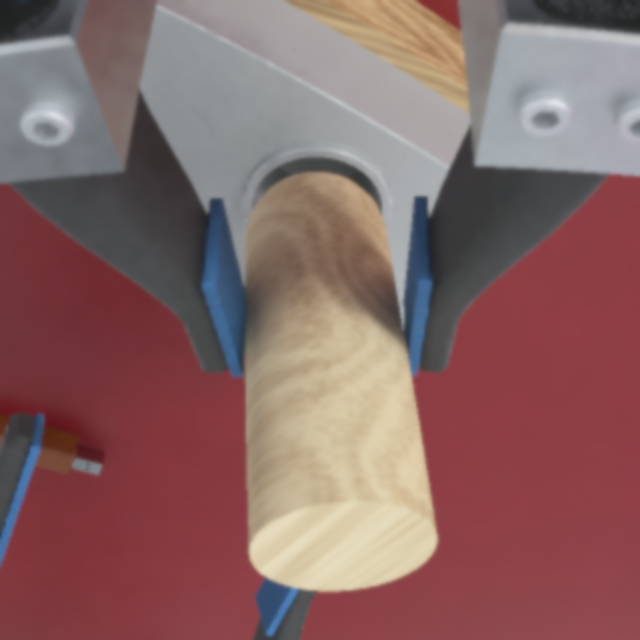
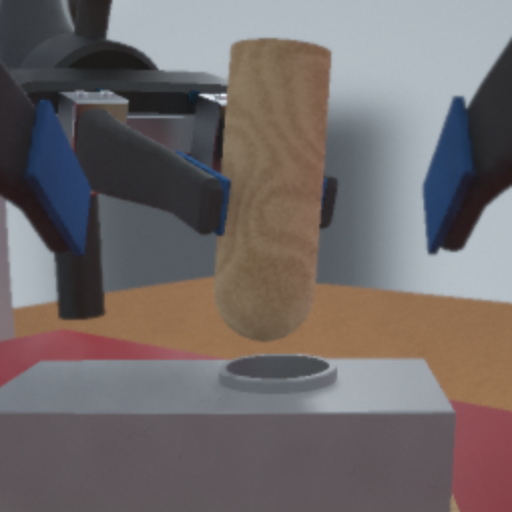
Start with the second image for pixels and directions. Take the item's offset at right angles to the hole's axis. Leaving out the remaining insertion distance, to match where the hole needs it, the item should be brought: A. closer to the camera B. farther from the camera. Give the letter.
A
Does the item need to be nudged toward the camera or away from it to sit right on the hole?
Toward it
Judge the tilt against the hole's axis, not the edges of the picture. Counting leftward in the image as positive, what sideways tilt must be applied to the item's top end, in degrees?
5°
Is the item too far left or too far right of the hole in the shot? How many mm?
Left, 3.9 mm
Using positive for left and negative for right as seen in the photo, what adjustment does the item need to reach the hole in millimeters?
-3.9 mm
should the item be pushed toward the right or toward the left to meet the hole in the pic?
toward the right
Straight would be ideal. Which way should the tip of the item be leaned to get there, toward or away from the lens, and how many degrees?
Away from the lens, 2°
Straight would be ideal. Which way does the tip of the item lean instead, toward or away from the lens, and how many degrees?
Toward the lens, 2°
